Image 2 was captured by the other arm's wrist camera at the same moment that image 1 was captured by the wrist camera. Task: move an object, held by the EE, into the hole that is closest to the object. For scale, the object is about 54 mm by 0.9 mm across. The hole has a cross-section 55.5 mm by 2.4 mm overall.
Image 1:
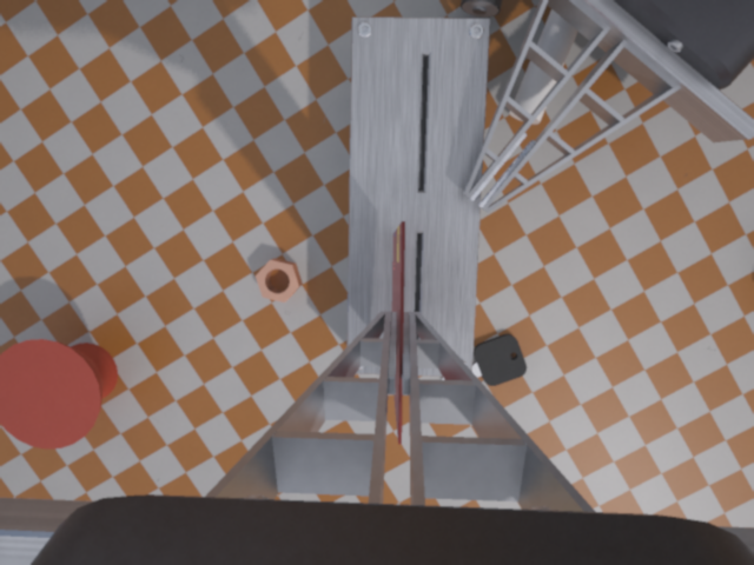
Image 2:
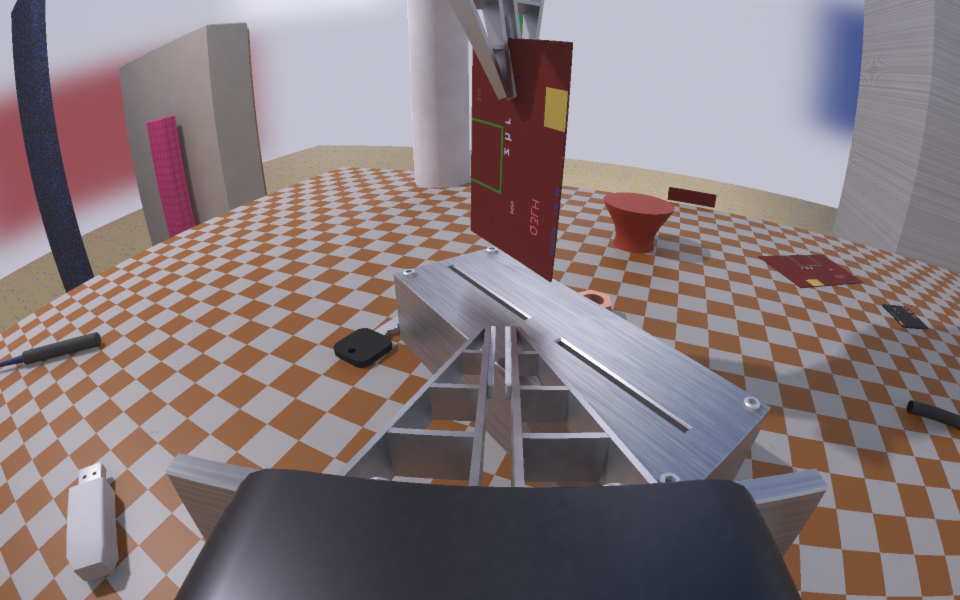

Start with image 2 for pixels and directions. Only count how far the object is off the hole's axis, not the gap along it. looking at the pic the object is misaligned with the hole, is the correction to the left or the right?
to the left

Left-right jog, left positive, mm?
9 mm

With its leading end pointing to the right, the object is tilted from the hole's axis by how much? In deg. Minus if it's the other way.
-1

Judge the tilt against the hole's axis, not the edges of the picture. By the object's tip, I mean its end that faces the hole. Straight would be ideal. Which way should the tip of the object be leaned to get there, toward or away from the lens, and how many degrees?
Toward the lens, 4°

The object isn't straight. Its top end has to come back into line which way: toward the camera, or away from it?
away

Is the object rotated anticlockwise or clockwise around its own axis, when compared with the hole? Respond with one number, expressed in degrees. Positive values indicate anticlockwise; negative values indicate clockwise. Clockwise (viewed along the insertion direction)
+1

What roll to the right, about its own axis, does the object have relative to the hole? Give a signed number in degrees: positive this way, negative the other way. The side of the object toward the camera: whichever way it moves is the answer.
+1

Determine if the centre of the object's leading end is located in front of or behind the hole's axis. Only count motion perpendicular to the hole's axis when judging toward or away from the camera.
behind

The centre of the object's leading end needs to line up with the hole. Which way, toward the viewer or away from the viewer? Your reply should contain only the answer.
toward

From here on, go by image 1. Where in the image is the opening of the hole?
(417, 296)

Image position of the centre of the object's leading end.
(393, 299)

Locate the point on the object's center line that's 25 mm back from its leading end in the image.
(394, 306)

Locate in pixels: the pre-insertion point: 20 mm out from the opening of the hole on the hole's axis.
(420, 304)

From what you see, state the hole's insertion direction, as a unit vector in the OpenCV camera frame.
[0.03, -0.14, 0.99]

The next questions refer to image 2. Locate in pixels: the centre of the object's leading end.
(507, 253)

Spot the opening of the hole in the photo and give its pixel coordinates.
(484, 289)

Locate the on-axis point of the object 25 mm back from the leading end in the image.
(510, 197)

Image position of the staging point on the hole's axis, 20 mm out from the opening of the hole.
(484, 244)

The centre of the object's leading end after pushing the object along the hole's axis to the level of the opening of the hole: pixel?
(506, 283)

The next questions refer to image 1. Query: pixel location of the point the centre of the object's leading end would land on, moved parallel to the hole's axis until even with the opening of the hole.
(393, 294)

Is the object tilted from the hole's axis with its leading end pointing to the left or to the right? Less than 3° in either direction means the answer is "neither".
neither
